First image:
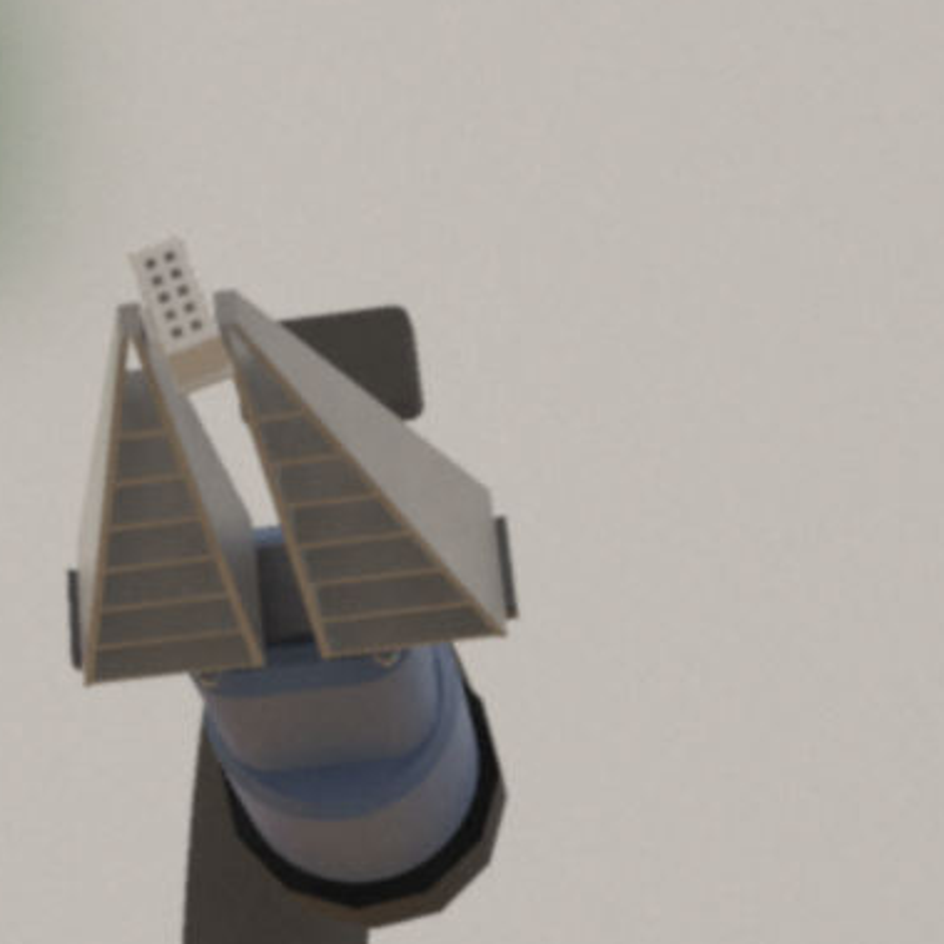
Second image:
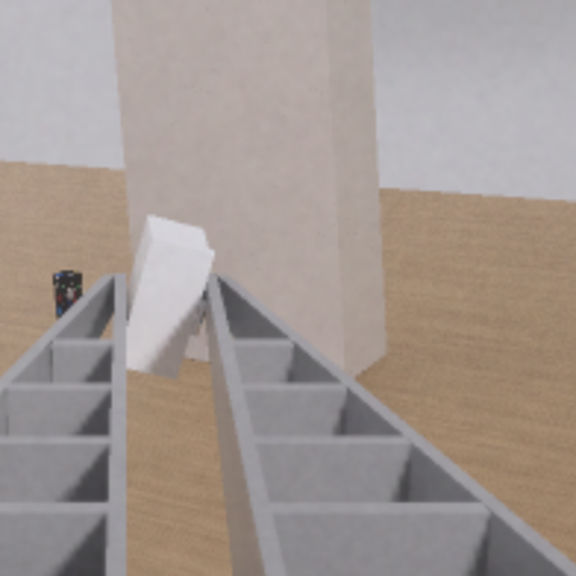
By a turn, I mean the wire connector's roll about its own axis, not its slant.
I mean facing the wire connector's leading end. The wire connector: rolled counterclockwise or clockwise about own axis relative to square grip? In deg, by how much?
Counterclockwise, 15 degrees
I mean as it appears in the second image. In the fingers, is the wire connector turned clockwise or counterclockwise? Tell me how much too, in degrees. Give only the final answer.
Clockwise, 15 degrees
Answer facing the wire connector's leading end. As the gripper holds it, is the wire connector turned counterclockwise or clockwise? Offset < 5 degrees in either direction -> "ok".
Counterclockwise
